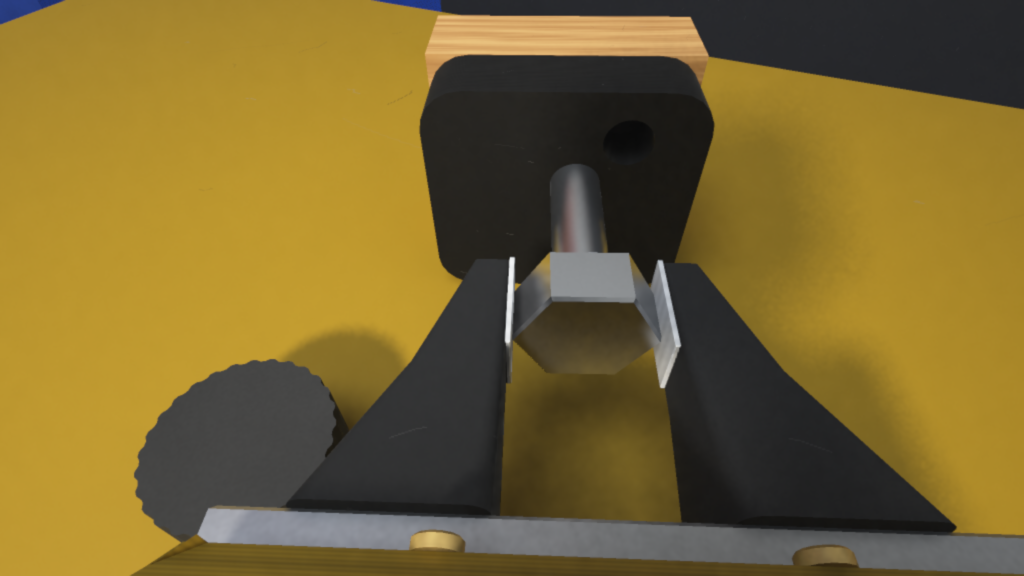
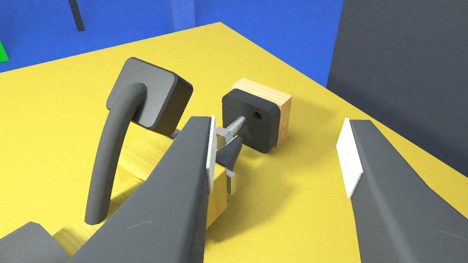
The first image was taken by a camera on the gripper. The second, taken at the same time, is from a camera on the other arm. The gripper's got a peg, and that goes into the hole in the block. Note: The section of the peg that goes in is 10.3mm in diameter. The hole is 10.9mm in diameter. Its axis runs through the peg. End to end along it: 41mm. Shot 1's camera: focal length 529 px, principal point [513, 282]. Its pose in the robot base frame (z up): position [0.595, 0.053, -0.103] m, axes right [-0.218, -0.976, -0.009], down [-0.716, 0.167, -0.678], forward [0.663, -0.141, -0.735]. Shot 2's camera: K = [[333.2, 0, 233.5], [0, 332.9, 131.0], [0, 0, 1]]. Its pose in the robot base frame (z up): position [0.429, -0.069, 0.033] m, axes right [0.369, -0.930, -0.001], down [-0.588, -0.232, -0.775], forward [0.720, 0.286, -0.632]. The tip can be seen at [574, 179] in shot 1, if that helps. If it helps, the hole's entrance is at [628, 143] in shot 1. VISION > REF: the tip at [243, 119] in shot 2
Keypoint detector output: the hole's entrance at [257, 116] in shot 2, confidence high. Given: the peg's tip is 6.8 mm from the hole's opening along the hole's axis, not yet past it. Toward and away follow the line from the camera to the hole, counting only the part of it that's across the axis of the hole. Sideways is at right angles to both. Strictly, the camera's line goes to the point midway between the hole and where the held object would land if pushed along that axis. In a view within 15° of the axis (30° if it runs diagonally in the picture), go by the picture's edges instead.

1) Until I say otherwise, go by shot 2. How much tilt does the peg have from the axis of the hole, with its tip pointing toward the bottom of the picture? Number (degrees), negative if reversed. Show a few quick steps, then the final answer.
Tip at [243, 119]
30 mm back along its center line: [225, 135]
If it were straight, that would be at [225, 134]
The difference has a component of 1.1 px toward the bottom of the picture
At about 1.05 px/mm, that's 1.1 / 1.05 = 1.0 mm
Its rear end leans asin(1.0 / 30) = 2° that way, so its tip points toward the top of the picture
=> -2

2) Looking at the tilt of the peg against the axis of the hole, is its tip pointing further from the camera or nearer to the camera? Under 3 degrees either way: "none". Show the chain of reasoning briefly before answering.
If it were straight, the peg would be seen about 49° from end-on
It's seen about 50° from end-on
Its rear end leans 50 - 49 = 1° further from the camera, so its tip points nearer to the camera
=> none

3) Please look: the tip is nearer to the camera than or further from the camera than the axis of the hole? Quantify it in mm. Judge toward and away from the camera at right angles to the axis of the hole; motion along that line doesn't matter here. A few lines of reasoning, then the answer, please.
Shot 2: tip at [243, 119], hole at [257, 116]
Shot 1: tip at [574, 179], hole at [628, 143]
Let g be the gap along the axis, d the offset away from shot 2's camera, and s the offset downward in shot 2
s ≈ -6.6 mm
In shot 2 it looks 12.1 mm out along the axis: 0.73 g + 0.68 d + 0.01 s = 12.1
In shot 1 it looks -12.4 mm across the axis (right is positive): -0.81 d + 0.59 s = -12.4
Solving: g = 6.9 mm, d = 10.5 mm
=> 10.5 mm further

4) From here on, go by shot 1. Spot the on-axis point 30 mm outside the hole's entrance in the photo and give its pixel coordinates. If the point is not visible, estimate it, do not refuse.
[647, 239]

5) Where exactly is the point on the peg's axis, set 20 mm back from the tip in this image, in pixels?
[579, 247]

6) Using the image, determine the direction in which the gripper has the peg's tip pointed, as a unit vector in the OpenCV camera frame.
[0.03, -0.76, 0.65]

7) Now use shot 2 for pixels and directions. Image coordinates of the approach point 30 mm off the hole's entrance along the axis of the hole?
[239, 132]

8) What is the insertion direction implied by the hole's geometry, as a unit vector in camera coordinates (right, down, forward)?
[0.59, -0.51, 0.62]

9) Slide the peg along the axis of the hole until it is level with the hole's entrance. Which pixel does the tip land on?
[247, 116]

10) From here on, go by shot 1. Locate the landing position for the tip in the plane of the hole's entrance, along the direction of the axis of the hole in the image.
[572, 160]

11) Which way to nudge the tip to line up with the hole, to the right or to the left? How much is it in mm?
12.2 mm right

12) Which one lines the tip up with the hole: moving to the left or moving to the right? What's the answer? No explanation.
Right
